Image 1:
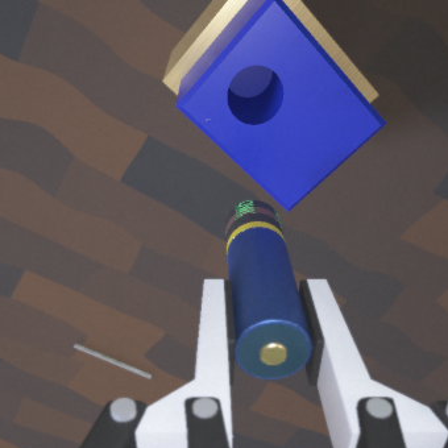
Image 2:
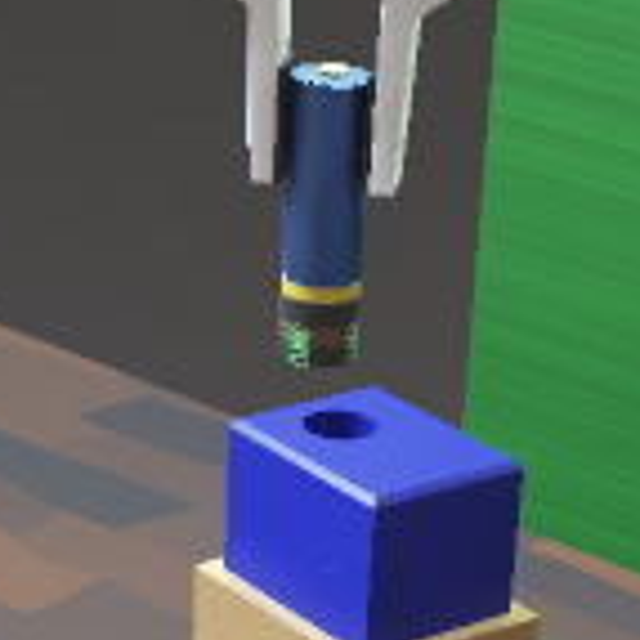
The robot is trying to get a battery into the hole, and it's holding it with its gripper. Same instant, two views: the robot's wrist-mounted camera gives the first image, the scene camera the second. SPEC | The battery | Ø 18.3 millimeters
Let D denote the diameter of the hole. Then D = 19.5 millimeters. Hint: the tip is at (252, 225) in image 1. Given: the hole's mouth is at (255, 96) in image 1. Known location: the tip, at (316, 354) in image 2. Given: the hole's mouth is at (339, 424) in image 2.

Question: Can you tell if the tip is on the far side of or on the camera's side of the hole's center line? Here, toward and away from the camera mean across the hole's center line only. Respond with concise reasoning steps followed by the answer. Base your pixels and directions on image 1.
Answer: Image 1: tip at (252, 225), hole at (255, 96)
Image 2: tip at (316, 354), hole at (339, 424)
Let g be the gap along the axis, d the offset away from image 1's camera, and s the offset to the right in image 1
s ≈ -9.5 mm
In image 1 it looks 37.8 mm out along the axis: 0.25 g + 0.96 d + 0.1 s = 37.8
In image 2 it looks 15.8 mm out along the axis: 0.93 g - 0.38 d + 0.04 s = 15.8
Solving: g = 30.6 mm, d = 32.4 mm
=> far side
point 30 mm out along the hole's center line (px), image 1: (262, 121)
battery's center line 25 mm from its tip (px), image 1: (258, 263)
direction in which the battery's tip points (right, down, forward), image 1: [0.00, -0.60, 0.80]
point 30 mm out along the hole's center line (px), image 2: (346, 309)
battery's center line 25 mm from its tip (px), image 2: (322, 250)
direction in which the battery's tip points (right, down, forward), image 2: [-0.06, 0.84, 0.55]
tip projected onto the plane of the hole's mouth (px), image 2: (310, 476)
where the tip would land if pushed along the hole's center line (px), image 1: (246, 188)
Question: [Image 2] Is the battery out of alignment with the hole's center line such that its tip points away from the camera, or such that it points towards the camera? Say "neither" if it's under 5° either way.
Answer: neither
